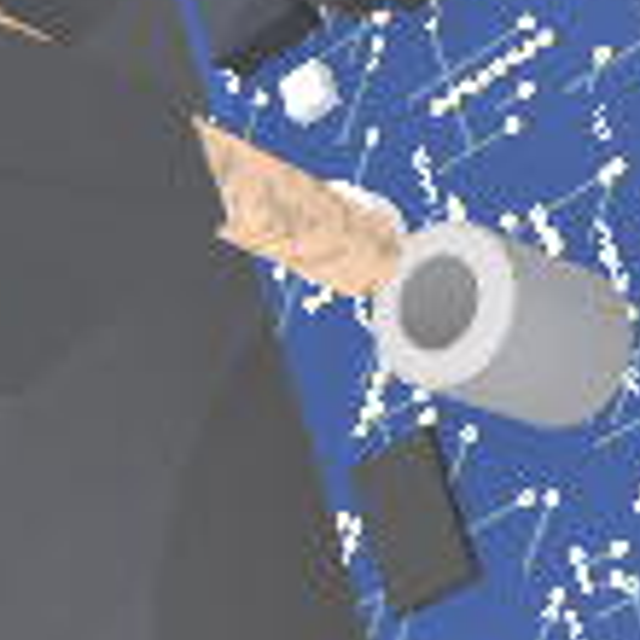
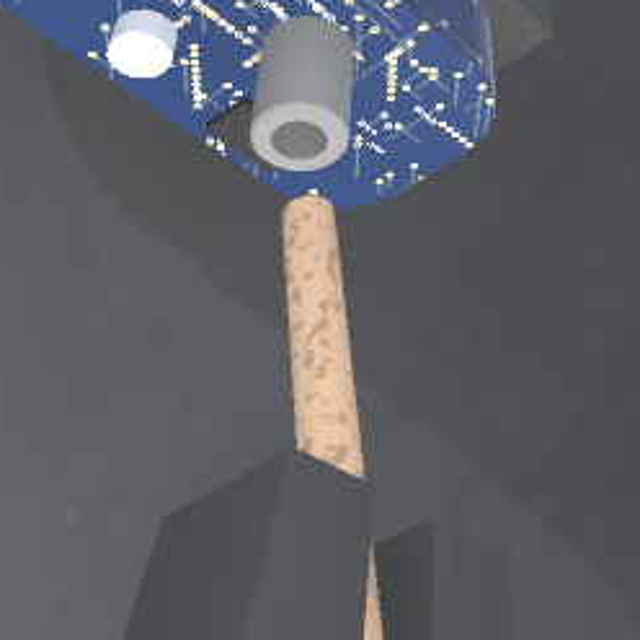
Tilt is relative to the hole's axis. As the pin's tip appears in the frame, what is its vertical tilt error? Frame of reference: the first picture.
Tip tilted down
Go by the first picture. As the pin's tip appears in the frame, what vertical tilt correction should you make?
Tip tilted up
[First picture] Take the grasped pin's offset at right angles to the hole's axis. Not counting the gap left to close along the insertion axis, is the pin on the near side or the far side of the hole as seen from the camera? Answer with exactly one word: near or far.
near
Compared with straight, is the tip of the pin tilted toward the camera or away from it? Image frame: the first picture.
The tip is tilted 7.8° away from the camera.
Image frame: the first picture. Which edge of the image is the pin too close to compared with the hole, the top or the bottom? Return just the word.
top
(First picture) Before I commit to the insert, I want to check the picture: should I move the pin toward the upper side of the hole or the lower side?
Move it toward the lower side in the picture.
